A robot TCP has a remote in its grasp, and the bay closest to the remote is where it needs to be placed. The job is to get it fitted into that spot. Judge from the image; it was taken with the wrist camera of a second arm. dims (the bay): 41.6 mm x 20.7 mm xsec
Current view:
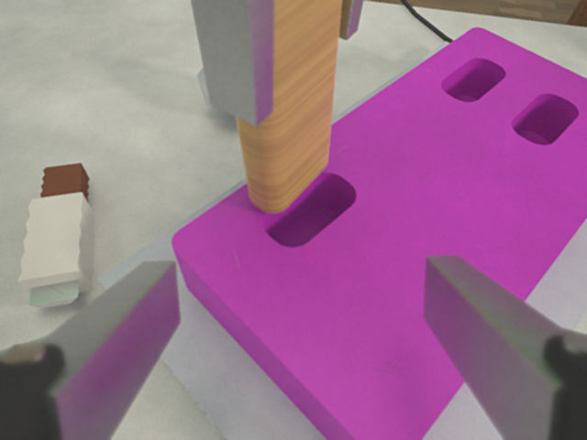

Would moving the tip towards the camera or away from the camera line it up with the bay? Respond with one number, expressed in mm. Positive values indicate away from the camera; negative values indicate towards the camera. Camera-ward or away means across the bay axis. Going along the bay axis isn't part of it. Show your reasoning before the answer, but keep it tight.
Tip at (289, 177), bay at (311, 207)
Gap along the axis ≈ 3.3 mm
Pushed straight in, it lands at (289, 182)
Its miss has a component of 23.1 px away from the camera
Scale that way ≈ 1.97 px/mm
Offset = 23.1 / 1.97 = 11.7 mm
Answer: -11.7
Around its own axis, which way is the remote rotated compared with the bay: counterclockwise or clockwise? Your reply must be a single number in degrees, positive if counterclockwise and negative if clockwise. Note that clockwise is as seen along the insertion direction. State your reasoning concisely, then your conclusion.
Across its tip, its midline runs from (273, 166) to (306, 187)
Matched to the bay, that would run from (274, 165) to (305, 189)
So it's rolled about 7° counterclockwise
Answer: 7
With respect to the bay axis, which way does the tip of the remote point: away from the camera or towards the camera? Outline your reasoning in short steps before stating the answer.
If it were straight, the remote would be seen about 41° from end-on
It's seen about 38° from end-on
Its tail end leans 41 - 38 = 3° towards the camera, so its tip points away from the camera
Answer: away
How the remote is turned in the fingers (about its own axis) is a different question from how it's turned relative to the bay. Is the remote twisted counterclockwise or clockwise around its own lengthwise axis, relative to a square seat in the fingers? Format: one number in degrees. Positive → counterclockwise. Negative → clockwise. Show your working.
Across its tip, its midline runs from (273, 166) to (306, 187)
Square in the fingers, that would run from (272, 168) to (307, 186)
So it's rolled about 5° clockwise
Answer: -5
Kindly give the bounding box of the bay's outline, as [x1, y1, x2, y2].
[263, 172, 356, 247]
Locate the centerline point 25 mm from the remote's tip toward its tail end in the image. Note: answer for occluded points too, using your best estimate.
(288, 132)
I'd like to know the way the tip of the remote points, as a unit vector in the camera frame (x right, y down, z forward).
[0.01, 0.53, 0.85]
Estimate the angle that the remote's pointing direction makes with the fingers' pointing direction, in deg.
4
